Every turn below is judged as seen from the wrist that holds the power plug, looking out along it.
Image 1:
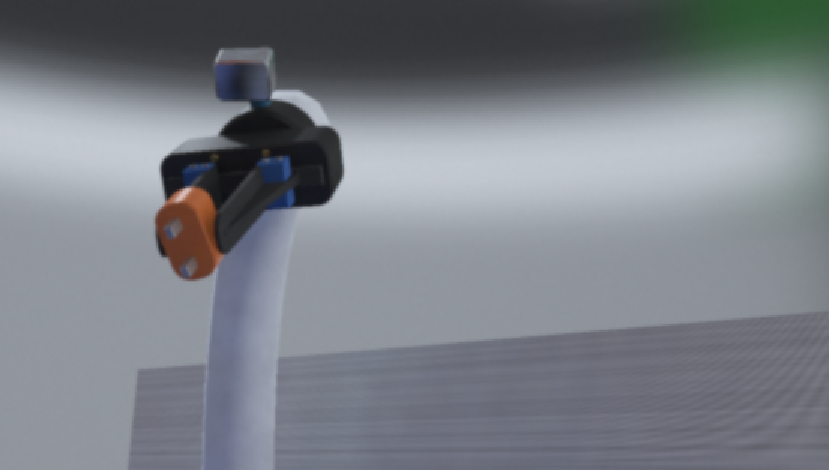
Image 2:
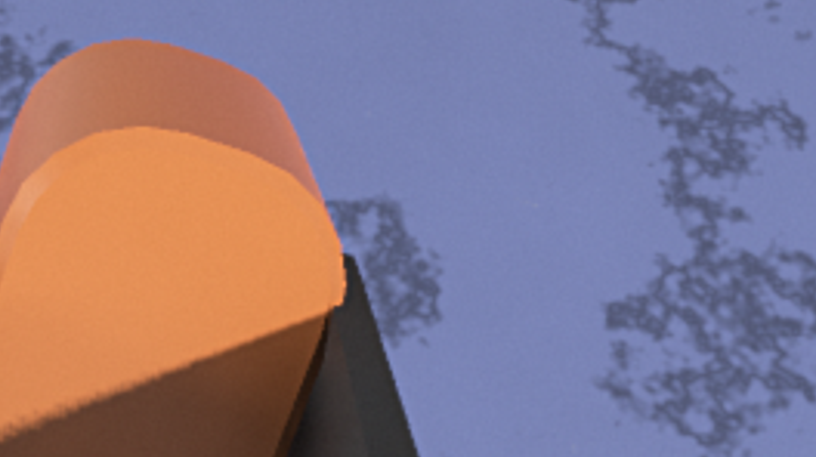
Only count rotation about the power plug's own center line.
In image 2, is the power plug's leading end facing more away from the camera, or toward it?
Away
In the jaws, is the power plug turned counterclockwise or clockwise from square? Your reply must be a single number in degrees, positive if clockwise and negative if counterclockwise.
12.3
